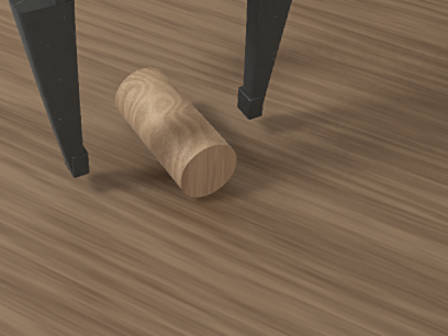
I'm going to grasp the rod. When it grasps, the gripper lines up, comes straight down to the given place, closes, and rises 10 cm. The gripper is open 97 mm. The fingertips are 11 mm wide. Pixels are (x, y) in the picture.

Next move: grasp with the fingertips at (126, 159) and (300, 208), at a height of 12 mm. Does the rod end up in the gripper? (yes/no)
no
